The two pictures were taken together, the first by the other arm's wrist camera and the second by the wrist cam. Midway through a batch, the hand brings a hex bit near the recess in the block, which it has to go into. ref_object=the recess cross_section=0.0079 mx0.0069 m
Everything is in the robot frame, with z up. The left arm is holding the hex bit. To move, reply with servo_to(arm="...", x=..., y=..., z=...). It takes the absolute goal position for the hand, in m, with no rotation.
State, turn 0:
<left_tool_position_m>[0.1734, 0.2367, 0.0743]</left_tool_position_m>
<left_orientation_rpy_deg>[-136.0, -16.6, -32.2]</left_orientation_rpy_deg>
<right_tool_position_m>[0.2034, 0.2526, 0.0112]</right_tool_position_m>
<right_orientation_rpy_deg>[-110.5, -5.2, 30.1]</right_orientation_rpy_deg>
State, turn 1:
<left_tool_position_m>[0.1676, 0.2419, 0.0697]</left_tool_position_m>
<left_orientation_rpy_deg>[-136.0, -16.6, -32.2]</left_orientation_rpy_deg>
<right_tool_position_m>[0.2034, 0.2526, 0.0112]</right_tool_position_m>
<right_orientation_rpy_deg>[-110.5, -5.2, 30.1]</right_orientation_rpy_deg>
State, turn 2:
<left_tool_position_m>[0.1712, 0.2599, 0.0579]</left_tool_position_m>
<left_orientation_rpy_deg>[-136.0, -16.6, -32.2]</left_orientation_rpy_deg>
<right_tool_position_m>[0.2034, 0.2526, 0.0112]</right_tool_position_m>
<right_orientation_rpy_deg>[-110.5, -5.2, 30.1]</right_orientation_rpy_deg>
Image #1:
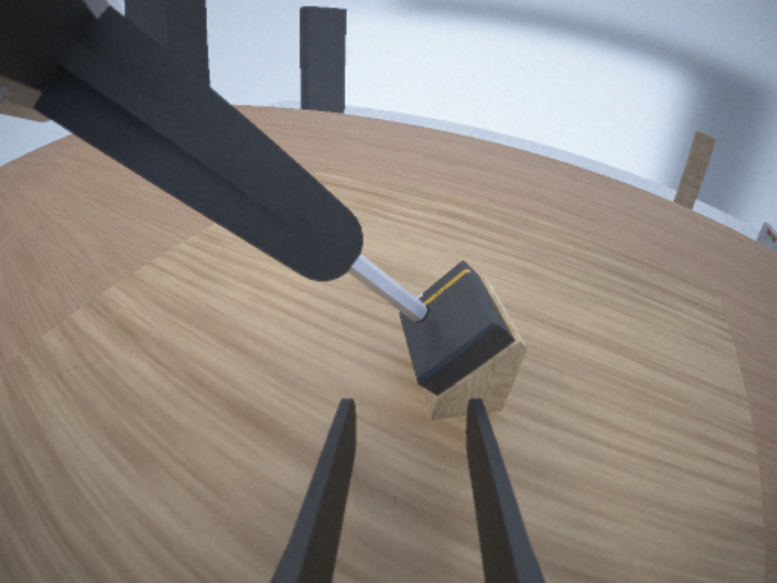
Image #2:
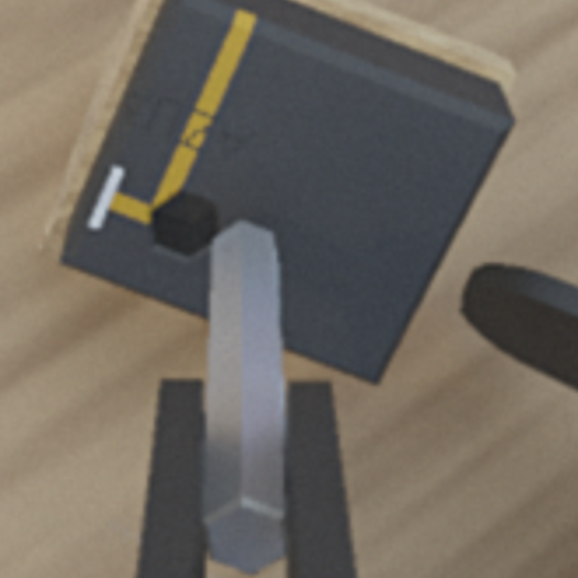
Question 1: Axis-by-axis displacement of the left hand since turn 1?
[0.0036, 0.0180, -0.0118]
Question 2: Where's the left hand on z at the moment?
0.0579 m
